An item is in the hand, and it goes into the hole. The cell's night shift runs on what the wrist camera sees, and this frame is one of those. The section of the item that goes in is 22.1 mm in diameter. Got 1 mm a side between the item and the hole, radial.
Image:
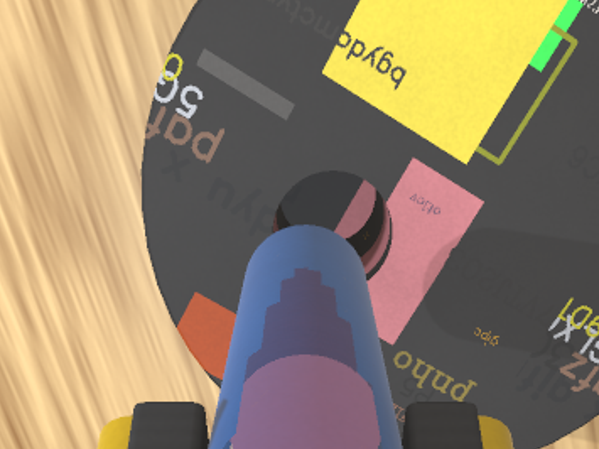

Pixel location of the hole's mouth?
(332,233)

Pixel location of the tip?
(305,285)

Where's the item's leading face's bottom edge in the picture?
(305,337)

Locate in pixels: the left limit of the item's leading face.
(250,285)

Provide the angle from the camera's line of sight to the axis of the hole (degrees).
10.9°

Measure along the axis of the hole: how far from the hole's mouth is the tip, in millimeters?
Hard to tell from nearly end-on: about 19 to 39 mm. A side view would help.

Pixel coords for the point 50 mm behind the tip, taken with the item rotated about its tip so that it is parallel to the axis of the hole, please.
(304,376)

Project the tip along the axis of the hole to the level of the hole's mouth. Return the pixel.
(305,259)

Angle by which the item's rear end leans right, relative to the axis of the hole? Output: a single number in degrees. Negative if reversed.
0.1

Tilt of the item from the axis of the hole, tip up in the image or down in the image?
up

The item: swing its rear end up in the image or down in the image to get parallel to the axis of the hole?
up

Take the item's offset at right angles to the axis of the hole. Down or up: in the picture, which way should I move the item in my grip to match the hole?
up

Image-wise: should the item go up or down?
Up
